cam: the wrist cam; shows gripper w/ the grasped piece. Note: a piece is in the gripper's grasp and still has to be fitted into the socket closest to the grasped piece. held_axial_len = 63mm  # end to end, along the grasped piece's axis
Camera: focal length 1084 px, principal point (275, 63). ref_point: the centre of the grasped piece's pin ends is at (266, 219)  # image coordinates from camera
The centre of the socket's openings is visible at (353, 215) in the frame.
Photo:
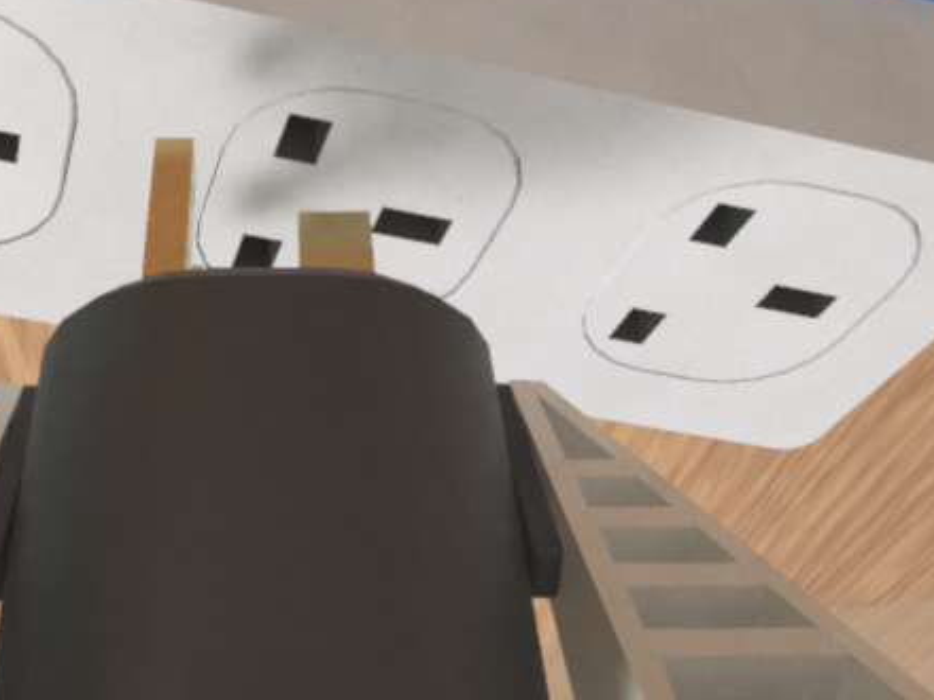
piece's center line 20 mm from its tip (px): (266, 378)
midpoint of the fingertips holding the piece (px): (266, 403)
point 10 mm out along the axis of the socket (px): (355, 281)
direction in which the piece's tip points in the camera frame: [-0.01, -0.69, 0.72]
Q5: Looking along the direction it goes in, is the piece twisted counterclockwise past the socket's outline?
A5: Yes.
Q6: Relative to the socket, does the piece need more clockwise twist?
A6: Yes.
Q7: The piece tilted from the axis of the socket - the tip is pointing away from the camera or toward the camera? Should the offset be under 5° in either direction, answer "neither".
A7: neither
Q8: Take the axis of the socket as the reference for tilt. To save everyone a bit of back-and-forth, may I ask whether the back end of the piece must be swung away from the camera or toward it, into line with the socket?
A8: Toward
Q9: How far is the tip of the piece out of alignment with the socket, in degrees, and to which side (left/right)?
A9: 2 degrees, left
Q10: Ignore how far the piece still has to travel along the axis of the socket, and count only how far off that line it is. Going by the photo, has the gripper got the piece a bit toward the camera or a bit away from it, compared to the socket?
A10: A bit toward the camera, 8.0 mm.
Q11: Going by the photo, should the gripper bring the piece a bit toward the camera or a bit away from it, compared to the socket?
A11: A bit away from the camera, 8.0 mm.
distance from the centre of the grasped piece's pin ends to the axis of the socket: 1.29 cm
